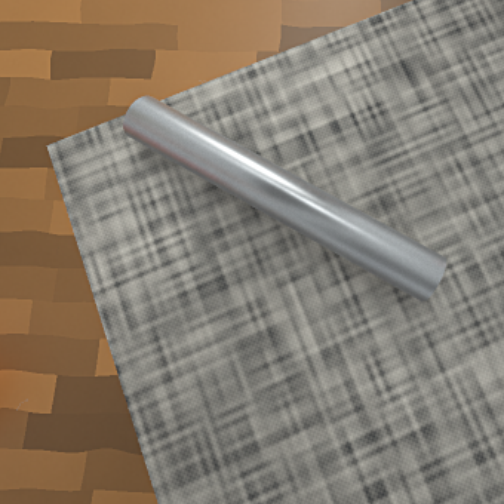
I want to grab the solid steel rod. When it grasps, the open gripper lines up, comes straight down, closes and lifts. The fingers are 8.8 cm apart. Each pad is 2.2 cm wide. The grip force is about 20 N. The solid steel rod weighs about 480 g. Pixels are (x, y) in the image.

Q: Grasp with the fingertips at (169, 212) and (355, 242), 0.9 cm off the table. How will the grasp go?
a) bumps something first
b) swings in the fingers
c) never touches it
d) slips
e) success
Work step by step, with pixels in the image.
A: Way in: a finger hits the solid steel rod at (359, 235).
Answer: a
